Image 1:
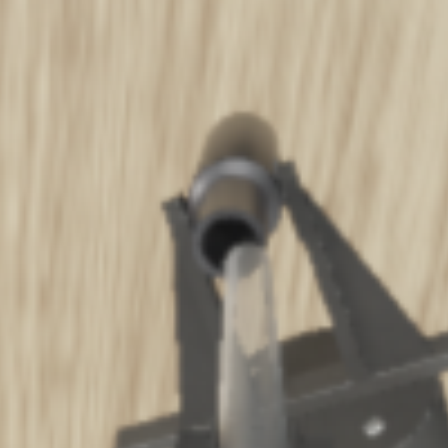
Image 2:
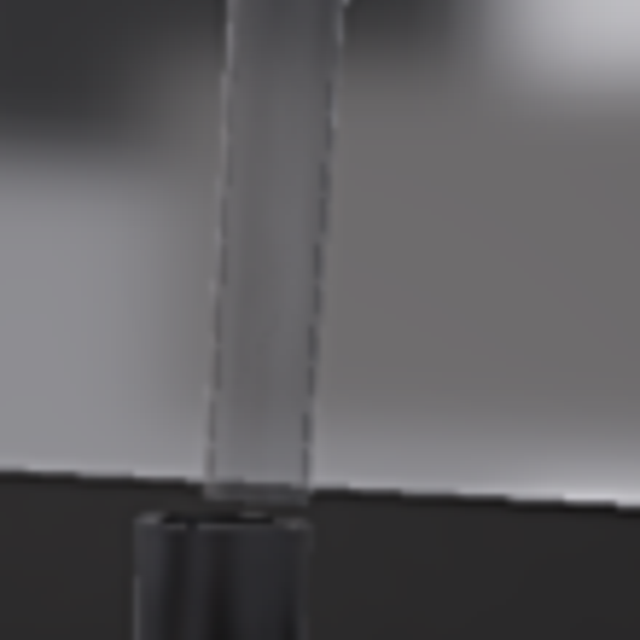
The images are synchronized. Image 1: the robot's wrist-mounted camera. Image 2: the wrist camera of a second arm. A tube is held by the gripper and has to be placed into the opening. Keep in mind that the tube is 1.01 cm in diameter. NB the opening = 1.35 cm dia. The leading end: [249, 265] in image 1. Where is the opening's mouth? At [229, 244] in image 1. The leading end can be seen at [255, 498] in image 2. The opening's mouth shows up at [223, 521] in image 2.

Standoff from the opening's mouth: 2.7 mm

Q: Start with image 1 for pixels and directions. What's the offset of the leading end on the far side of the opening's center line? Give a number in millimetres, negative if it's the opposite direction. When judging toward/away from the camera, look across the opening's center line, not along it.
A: 3.5

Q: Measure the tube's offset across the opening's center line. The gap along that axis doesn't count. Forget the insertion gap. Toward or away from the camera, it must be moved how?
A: Toward the camera
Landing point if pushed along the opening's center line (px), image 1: [249, 261]
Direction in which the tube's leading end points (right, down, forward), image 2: [-0.06, 0.98, 0.18]

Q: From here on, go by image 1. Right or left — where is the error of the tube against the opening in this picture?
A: Right

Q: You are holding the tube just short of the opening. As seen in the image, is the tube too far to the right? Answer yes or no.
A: Yes

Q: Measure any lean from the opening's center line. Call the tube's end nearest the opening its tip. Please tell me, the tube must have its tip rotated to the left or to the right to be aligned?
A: To the right.

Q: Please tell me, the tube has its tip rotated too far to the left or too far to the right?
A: Too far to the left.
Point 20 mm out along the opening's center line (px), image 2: [230, 312]
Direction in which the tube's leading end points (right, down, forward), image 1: [-0.03, -0.36, 0.93]
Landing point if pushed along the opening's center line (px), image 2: [254, 526]
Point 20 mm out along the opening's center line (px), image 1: [225, 273]
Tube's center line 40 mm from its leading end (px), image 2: [284, 46]

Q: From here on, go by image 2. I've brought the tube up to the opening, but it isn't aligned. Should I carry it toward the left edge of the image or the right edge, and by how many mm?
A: The left edge, 3.0 mm

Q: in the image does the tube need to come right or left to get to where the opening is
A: left
